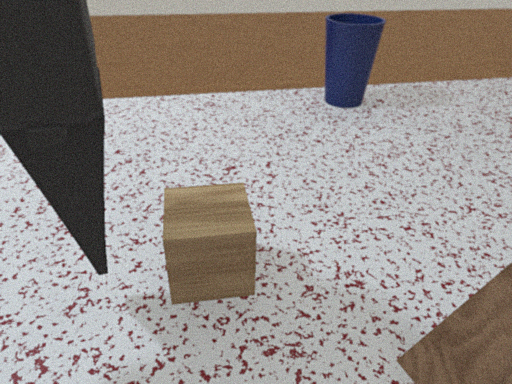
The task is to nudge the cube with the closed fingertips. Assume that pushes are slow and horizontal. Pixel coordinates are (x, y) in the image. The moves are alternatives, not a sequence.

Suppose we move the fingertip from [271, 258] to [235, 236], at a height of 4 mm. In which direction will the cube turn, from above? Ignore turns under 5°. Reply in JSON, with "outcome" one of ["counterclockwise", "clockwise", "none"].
{"outcome": "counterclockwise"}

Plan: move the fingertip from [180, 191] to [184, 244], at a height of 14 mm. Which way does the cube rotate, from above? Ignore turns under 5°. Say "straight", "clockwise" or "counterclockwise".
counterclockwise

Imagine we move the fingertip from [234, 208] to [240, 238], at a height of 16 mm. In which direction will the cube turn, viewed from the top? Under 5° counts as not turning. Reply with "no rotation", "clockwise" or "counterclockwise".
clockwise

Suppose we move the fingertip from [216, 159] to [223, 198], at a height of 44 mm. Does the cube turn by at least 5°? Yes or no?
Yes

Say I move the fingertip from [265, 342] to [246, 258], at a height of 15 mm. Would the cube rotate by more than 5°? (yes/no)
yes

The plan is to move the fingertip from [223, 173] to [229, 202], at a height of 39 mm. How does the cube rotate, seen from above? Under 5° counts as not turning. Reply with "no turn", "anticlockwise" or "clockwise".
clockwise

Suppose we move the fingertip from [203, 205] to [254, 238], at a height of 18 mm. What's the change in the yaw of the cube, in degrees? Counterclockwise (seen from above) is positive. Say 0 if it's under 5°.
-42
